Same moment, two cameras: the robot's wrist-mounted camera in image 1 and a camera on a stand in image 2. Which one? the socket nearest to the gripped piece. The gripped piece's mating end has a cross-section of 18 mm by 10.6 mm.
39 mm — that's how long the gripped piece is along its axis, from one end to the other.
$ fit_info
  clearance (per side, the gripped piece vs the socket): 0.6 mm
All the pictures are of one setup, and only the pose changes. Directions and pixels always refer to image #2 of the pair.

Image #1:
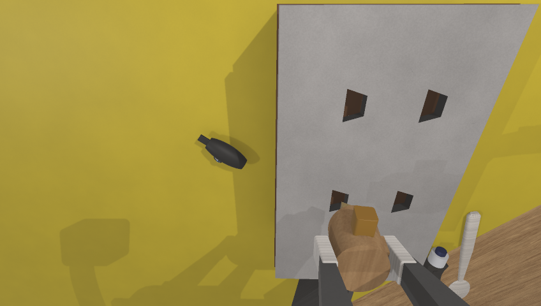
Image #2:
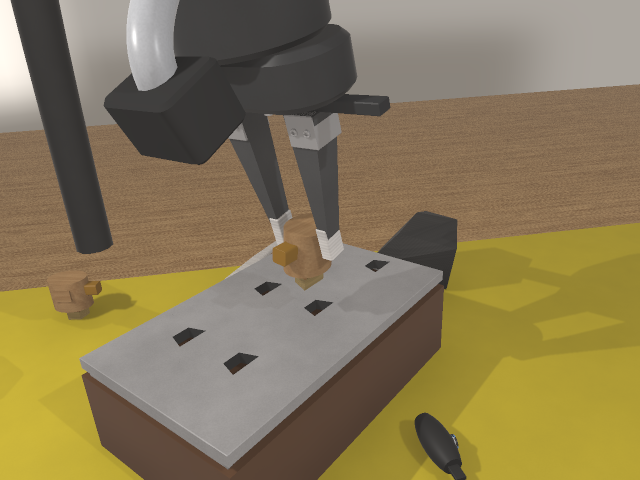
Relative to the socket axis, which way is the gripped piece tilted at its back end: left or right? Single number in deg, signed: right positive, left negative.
+5
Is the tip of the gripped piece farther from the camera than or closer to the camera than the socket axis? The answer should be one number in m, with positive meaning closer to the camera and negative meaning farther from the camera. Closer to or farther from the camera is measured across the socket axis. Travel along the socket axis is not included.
+0.0068
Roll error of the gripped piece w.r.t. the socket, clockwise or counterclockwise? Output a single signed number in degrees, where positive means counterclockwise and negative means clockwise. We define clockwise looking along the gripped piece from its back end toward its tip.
0
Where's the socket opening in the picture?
[317, 306]

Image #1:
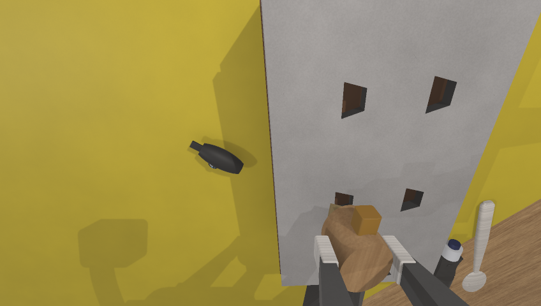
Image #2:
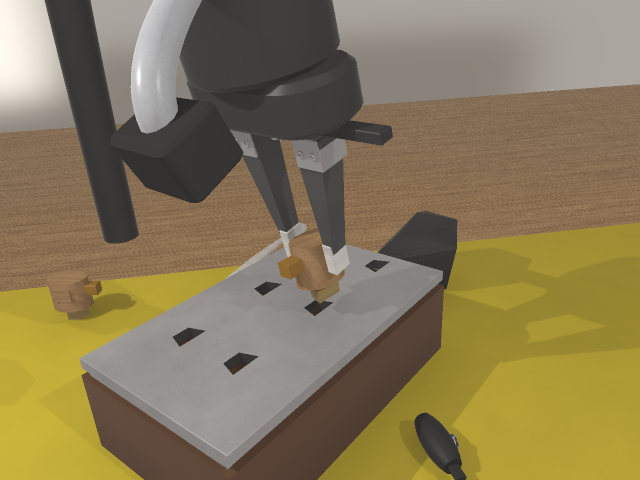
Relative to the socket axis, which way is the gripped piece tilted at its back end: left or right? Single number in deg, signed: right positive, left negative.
-7
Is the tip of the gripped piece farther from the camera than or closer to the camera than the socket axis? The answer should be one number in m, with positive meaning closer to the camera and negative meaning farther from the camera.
+0.0065
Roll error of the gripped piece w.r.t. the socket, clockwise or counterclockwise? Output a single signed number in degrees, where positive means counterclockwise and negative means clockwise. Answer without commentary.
-7
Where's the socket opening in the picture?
[317, 306]

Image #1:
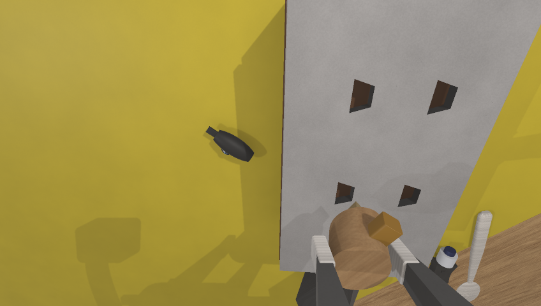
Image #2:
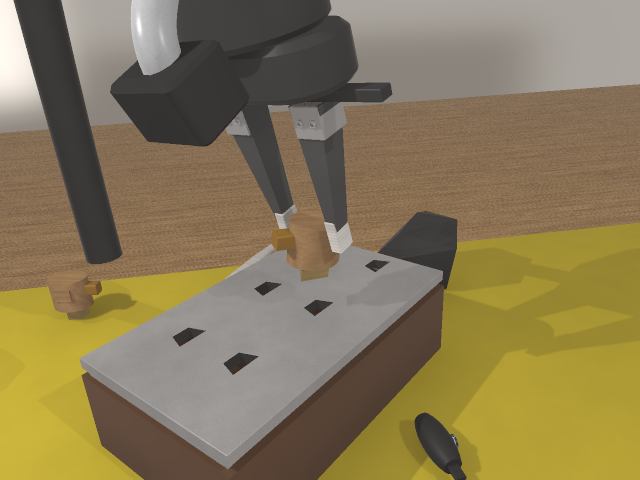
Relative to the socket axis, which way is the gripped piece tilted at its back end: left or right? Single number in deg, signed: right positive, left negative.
+8
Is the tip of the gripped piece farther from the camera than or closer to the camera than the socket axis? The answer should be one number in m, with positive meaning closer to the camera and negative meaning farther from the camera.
+0.0028
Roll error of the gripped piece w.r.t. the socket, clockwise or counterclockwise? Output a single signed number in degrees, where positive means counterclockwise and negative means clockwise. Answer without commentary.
-28
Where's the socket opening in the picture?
[317, 306]

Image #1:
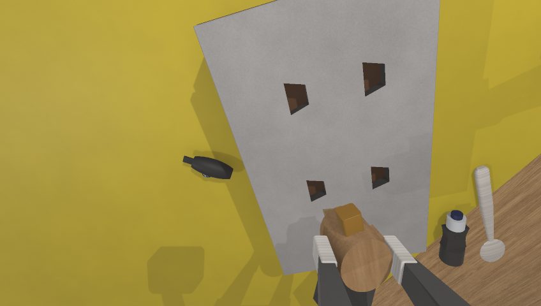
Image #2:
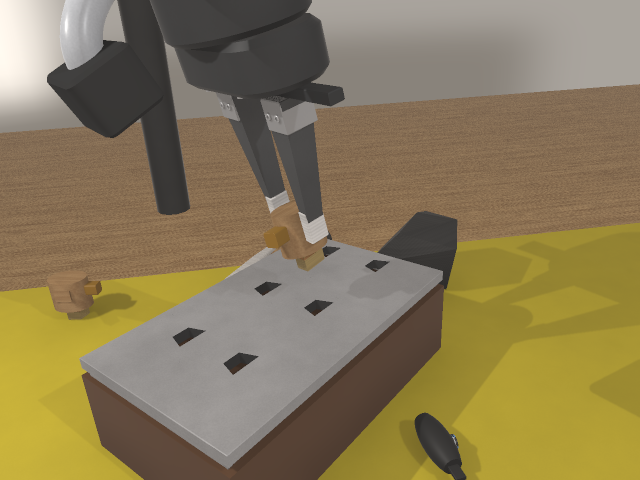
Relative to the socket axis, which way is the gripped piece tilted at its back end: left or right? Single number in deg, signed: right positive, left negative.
-11
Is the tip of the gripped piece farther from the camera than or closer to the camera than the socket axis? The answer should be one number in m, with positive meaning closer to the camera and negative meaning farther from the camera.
-0.0046
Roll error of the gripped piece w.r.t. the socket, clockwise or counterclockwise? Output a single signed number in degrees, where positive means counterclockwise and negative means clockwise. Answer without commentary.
+2
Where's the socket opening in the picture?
[317, 306]
